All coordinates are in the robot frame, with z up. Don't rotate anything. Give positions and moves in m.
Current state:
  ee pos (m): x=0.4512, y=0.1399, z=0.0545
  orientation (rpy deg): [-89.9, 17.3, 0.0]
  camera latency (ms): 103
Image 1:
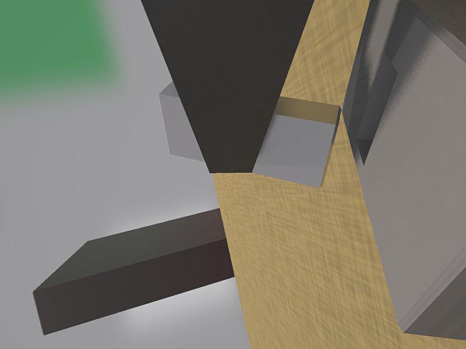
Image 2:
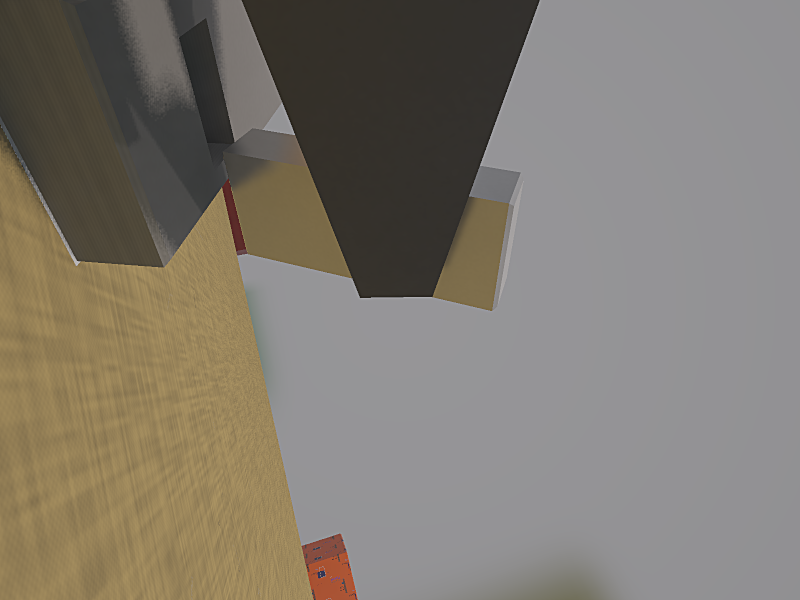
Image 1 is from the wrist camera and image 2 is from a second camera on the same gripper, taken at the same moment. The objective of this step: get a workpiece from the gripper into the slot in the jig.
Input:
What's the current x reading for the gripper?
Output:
0.4512
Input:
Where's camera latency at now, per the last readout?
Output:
103 ms
